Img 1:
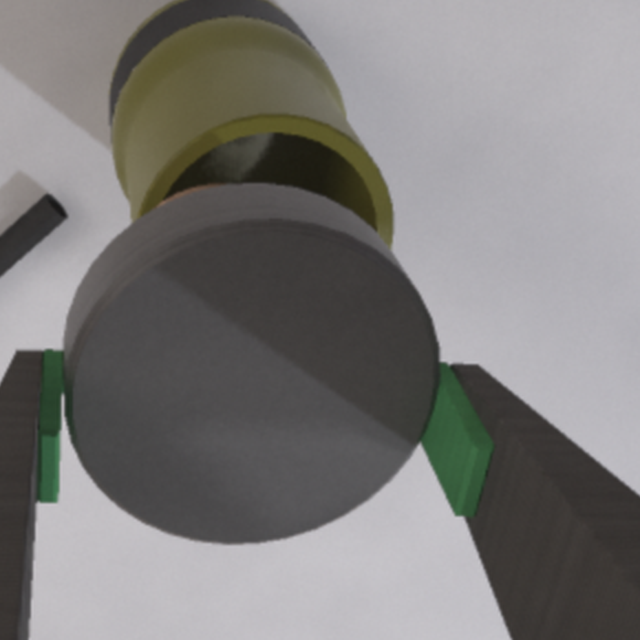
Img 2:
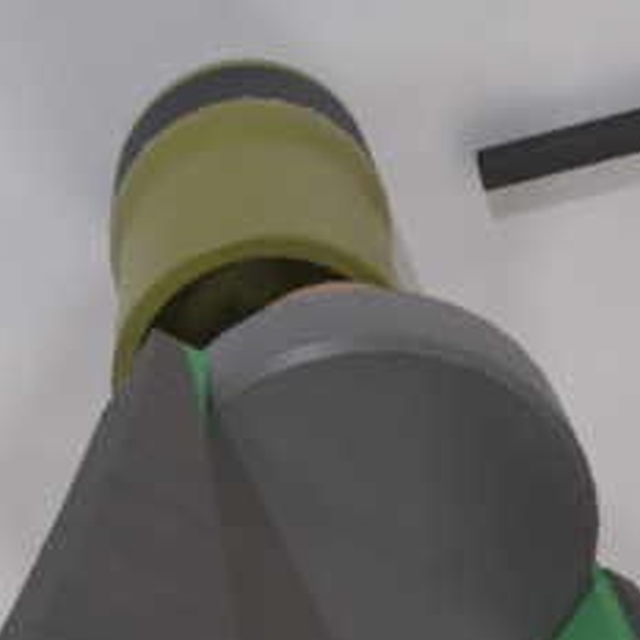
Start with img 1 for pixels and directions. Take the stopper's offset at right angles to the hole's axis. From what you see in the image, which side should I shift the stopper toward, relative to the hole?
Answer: The right
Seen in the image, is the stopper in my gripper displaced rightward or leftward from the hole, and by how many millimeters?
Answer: Leftward, 7 mm
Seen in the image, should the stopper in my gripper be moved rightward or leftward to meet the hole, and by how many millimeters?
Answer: Rightward, 7 mm
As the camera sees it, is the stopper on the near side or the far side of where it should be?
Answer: the far side
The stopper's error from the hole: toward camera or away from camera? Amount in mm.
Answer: Away from camera, 1 mm.
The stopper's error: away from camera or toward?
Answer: Away from the camera.
